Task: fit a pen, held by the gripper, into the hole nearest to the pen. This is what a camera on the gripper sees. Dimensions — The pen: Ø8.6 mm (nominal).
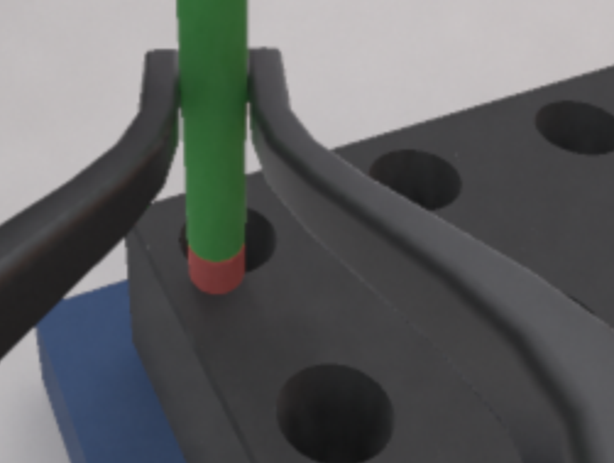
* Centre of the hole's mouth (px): x=228, y=238
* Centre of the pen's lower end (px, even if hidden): x=216, y=272
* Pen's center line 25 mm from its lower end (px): x=215, y=174
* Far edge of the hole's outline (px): x=227, y=204
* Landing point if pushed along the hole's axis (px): x=217, y=281

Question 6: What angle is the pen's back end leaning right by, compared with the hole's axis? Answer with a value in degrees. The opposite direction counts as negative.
0

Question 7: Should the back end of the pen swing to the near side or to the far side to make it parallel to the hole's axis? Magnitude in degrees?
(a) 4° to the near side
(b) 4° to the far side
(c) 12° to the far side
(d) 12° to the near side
c

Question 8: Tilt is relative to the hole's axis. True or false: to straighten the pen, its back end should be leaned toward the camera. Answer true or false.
false

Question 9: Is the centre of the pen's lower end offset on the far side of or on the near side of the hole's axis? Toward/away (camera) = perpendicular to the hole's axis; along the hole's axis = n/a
Near side
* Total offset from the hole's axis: 9.4 mm
